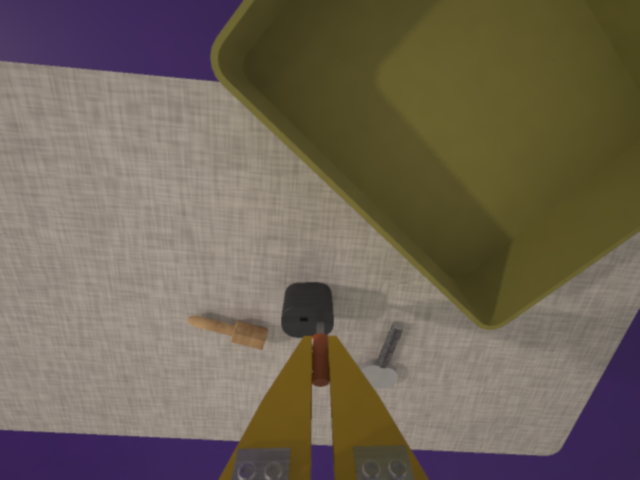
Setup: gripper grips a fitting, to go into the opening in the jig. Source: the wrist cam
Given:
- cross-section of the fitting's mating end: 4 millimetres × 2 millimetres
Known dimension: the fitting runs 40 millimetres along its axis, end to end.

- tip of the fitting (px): (320, 323)
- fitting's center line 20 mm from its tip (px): (320, 350)
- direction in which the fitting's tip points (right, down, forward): [0.00, -0.44, 0.90]
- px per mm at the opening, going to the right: 1.8
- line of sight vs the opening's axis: 37 degrees
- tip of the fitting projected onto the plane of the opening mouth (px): (320, 320)
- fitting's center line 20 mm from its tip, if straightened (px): (320, 349)
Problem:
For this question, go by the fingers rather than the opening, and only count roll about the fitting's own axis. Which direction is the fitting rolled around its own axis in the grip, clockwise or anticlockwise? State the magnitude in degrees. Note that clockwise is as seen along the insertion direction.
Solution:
Hard to tell from this view: probably between 17 degrees clockwise and 23 degrees anticlockwise. I'd look again from closer, or from another side.
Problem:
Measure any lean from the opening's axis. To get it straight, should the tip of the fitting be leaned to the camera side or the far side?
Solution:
Lean it 2° to the far side.
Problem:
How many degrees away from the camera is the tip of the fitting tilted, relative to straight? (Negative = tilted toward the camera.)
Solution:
-2°
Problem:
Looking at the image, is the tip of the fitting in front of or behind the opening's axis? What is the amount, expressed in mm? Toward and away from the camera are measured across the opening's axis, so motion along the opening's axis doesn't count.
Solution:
1 mm behind
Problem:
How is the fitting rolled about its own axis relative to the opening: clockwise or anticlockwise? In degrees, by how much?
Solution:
Can't tell exactly from this view: probably between 21 degrees clockwise and 19 degrees anticlockwise. A closer look or another angle would help.
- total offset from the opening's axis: 9 mm
